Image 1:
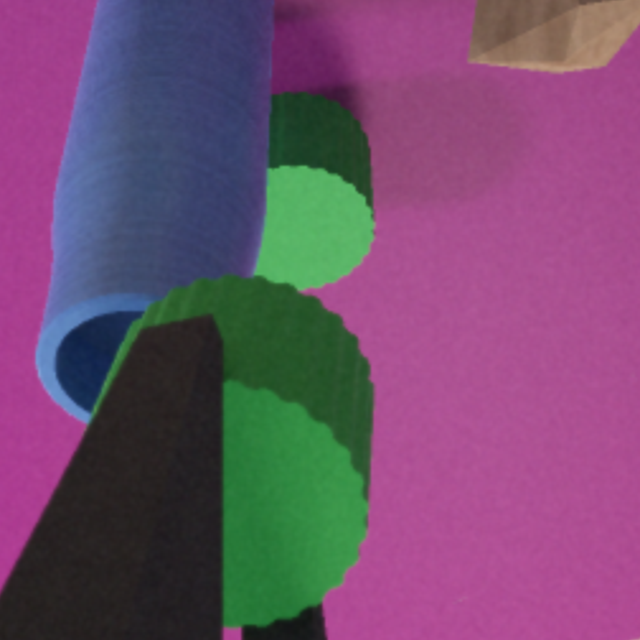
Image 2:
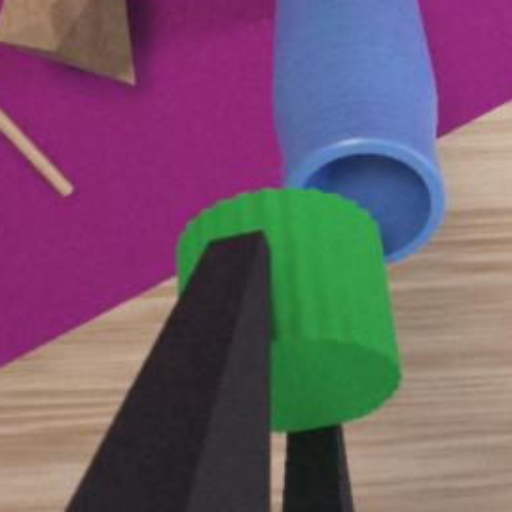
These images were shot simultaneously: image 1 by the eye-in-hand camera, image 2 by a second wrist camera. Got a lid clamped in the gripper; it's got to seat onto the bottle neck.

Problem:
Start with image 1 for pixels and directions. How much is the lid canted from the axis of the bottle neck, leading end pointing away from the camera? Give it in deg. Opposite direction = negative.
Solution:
+16
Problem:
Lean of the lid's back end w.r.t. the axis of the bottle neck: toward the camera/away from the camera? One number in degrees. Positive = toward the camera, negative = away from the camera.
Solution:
+16
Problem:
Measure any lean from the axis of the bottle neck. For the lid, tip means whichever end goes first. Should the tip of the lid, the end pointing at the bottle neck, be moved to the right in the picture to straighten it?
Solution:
No
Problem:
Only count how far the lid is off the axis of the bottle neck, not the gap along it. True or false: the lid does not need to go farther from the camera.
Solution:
False
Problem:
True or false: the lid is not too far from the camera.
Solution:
True
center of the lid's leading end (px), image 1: (243, 392)
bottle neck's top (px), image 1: (140, 372)
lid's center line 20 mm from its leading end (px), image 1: (225, 473)
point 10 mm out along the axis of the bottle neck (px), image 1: (133, 424)
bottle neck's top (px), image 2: (363, 209)
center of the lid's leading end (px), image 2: (279, 248)
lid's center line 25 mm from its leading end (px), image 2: (290, 374)
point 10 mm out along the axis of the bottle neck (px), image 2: (366, 244)
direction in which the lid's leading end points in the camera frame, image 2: [-0.10, -0.84, 0.54]
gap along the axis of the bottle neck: 7 mm
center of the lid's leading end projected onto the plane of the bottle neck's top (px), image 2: (279, 224)
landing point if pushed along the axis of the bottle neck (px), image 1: (245, 357)
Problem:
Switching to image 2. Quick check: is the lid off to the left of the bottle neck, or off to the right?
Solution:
It's off to the left.
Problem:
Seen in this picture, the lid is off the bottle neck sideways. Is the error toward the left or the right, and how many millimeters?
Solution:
Toward the left, 16 mm
